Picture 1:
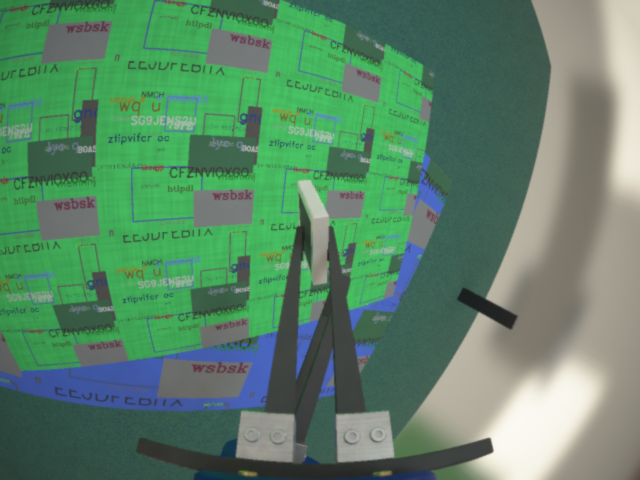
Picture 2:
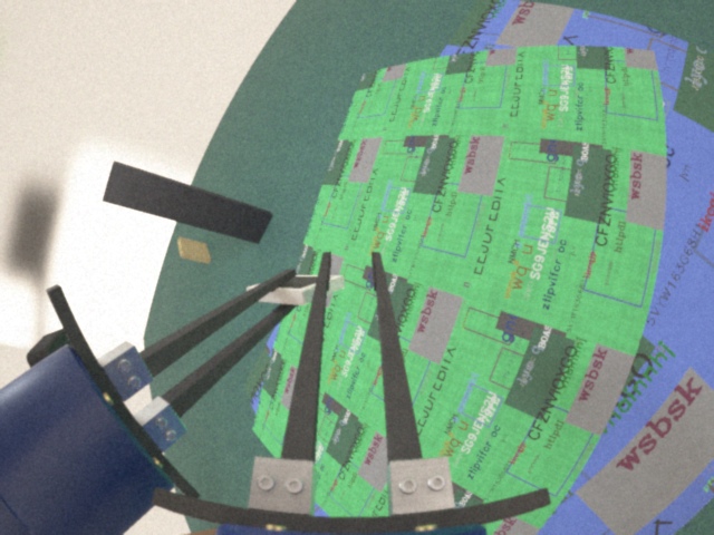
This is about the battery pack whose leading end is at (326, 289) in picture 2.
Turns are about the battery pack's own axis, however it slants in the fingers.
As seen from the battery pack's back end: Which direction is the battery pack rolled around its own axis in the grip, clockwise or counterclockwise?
Counterclockwise
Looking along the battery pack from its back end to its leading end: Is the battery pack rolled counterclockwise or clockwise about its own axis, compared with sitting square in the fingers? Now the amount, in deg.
Counterclockwise, 13.5°
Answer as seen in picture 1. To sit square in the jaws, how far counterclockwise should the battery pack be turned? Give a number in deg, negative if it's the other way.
-13.5
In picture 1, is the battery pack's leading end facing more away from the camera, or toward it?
Away
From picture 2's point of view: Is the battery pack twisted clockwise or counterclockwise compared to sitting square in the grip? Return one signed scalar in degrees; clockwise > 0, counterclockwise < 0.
13.5
